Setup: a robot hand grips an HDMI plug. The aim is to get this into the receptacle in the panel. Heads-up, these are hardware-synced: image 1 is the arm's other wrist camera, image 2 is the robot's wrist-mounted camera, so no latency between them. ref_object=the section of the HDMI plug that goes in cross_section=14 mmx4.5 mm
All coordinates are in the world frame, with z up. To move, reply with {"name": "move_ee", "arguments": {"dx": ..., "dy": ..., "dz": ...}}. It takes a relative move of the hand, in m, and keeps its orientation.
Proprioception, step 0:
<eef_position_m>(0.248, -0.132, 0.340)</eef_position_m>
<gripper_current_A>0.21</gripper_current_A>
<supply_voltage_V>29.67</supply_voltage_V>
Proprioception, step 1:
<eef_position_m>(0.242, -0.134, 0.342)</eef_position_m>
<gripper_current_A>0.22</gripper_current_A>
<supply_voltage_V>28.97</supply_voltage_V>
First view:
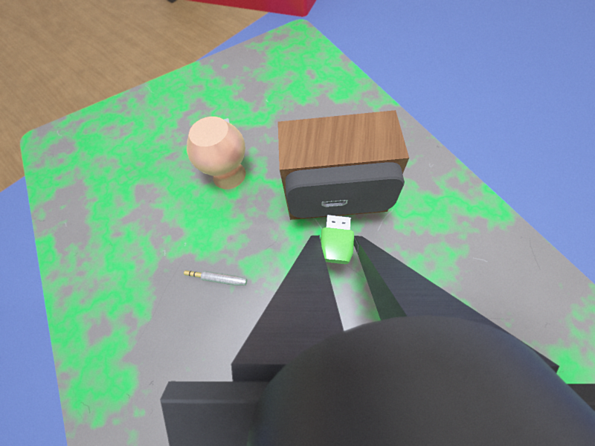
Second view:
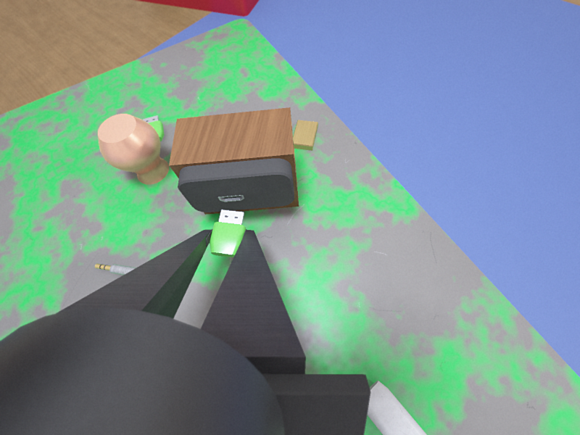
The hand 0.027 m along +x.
{"name": "move_ee", "arguments": {"dx": 0.027, "dy": 0.000, "dz": 0.000}}

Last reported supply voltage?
28.97 V

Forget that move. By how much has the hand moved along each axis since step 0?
(-0.006, -0.002, 0.002)
